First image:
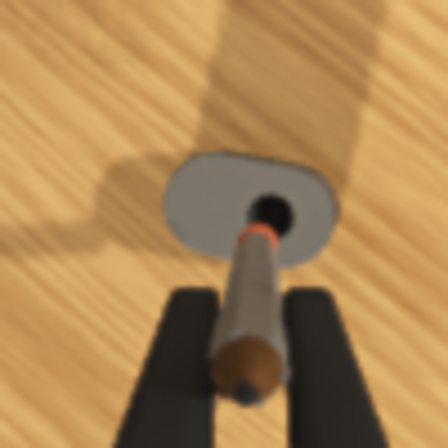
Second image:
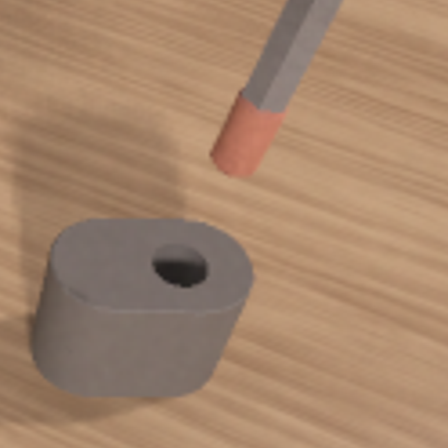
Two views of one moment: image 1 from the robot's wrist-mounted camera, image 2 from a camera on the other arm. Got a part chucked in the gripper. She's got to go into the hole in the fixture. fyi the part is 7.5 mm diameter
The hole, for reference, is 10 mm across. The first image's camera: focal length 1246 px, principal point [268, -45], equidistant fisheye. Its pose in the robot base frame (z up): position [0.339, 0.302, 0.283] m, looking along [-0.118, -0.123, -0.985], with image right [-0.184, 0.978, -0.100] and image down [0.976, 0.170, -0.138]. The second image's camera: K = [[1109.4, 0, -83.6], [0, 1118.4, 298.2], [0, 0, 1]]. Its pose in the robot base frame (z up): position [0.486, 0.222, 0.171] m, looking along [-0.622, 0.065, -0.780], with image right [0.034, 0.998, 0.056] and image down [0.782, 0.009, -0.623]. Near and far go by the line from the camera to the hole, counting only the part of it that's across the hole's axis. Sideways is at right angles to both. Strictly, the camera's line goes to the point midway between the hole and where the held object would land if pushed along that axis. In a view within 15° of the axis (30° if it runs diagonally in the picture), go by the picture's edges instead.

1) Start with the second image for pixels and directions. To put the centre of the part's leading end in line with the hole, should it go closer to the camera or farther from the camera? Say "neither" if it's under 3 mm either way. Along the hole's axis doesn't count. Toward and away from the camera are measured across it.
neither

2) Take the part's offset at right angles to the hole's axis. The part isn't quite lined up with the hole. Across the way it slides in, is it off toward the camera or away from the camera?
toward
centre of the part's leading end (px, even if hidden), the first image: [257, 244]
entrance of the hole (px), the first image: [270, 217]
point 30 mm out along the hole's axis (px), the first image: [254, 229]
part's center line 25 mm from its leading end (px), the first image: [256, 258]
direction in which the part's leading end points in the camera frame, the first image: [0.00, 0.14, 0.99]
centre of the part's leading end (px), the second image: [231, 164]
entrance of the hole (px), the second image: [180, 265]
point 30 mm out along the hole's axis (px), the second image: [227, 137]
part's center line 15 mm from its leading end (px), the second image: [270, 88]
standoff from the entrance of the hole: 2.72 cm
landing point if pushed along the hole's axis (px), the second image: [187, 278]
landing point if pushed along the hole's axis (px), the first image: [271, 232]

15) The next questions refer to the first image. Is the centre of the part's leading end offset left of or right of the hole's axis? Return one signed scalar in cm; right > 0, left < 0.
0.02

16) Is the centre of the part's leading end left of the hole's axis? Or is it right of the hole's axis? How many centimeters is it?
0.02 cm right
